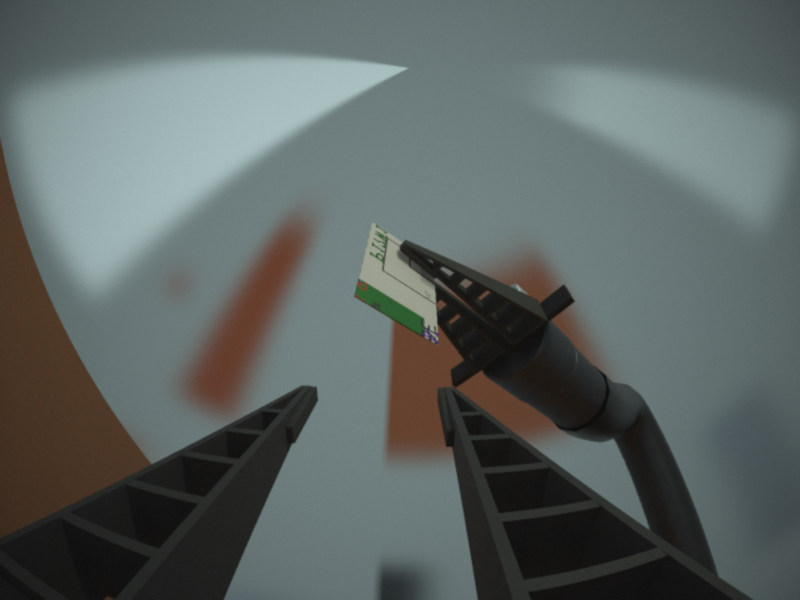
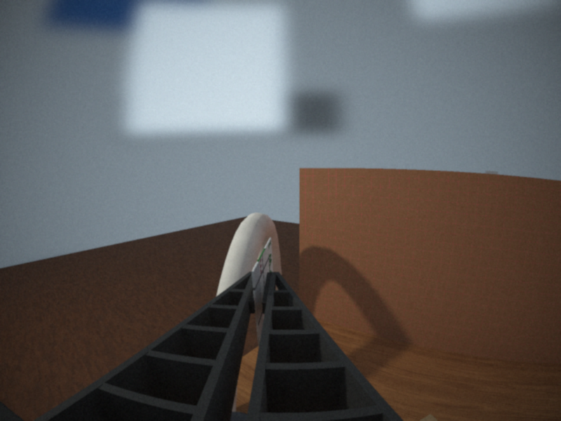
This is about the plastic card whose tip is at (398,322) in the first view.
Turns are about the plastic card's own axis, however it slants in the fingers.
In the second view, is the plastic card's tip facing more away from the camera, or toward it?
away
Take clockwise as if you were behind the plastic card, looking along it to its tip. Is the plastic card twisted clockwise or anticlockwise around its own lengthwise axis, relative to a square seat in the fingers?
clockwise
